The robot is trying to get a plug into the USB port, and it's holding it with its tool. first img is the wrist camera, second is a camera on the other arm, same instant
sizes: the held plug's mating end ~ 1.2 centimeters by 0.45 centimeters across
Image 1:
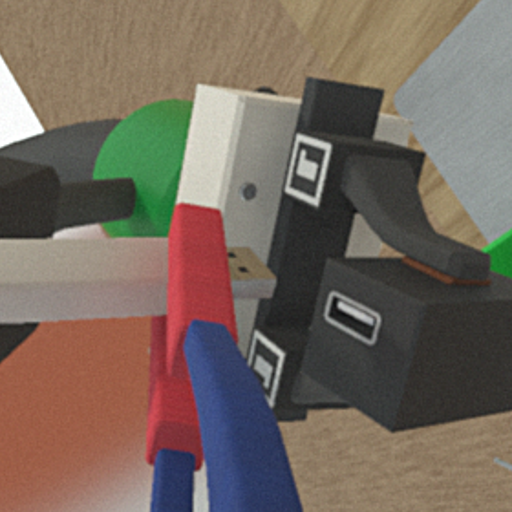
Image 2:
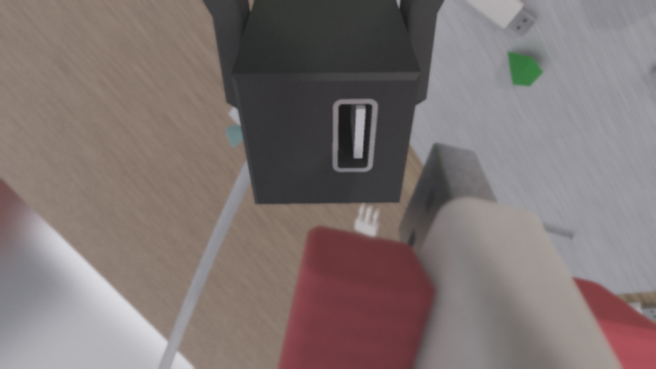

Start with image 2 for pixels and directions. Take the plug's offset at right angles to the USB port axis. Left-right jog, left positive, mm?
8.8 mm
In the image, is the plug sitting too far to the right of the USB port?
Yes
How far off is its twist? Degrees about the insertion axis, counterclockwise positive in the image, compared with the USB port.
-12
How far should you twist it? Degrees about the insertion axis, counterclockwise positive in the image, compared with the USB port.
+12
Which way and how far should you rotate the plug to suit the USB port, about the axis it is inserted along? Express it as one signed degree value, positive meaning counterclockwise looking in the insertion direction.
+12°
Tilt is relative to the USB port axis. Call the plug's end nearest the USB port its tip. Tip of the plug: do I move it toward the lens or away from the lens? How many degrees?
Toward the lens, 10°
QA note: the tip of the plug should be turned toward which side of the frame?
Left
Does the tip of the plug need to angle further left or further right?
Further left
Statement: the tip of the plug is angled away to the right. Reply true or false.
true
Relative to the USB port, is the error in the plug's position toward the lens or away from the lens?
Toward the lens
